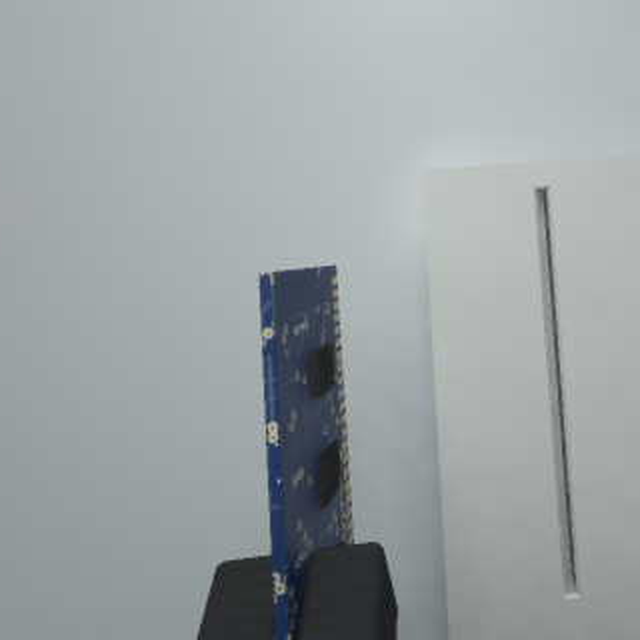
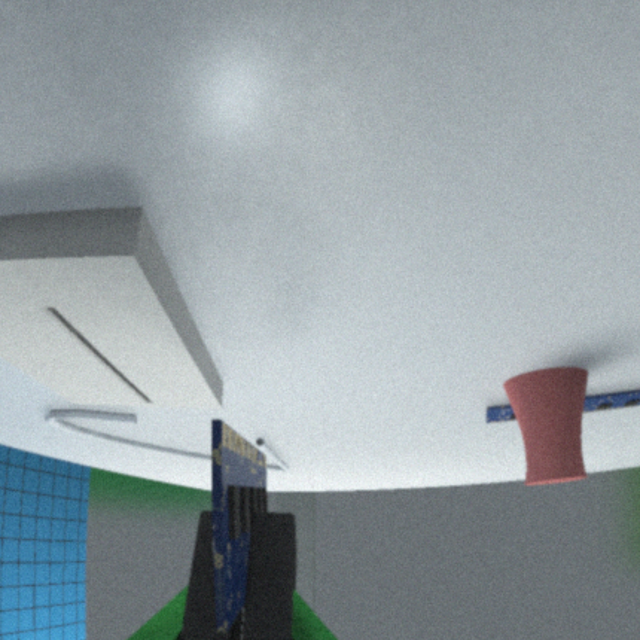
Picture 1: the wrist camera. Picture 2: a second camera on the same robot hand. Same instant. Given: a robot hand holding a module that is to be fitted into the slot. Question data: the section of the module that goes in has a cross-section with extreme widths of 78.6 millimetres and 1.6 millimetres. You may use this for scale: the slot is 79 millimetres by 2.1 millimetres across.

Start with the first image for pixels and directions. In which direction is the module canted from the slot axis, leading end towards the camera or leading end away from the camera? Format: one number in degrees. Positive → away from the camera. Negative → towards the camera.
+3
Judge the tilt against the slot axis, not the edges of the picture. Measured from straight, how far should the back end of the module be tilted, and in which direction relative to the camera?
3°, away from the camera
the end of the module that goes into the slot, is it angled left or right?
right
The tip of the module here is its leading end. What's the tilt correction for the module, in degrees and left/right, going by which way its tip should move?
2° left
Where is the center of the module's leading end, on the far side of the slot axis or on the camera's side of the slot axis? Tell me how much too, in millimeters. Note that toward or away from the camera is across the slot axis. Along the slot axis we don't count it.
Far side, 11.2 mm
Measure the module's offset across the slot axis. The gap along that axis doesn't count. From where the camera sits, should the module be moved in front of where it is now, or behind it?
in front
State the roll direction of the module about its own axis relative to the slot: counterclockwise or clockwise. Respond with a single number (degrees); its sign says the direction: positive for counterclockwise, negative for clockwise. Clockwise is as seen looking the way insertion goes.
+2
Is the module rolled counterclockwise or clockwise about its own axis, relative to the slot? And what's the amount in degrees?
Counterclockwise, 2°
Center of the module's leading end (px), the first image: (347, 511)
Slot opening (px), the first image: (556, 386)
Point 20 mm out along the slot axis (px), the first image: (577, 420)
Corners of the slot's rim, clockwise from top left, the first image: (537, 196), (547, 195), (577, 587), (566, 588)
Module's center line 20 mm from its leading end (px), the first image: (313, 578)
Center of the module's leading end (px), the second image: (247, 442)
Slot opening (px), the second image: (110, 368)
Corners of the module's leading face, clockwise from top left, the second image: (213, 420), (223, 420), (265, 454), (260, 454)
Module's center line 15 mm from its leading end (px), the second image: (249, 509)
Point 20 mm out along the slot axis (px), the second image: (103, 442)
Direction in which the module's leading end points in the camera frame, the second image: [-0.04, -0.96, 0.28]
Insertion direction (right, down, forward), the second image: [0.00, -0.94, 0.34]
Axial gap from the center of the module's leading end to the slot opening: 20.2 mm
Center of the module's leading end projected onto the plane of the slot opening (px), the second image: (250, 357)
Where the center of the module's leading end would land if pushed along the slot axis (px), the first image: (365, 459)
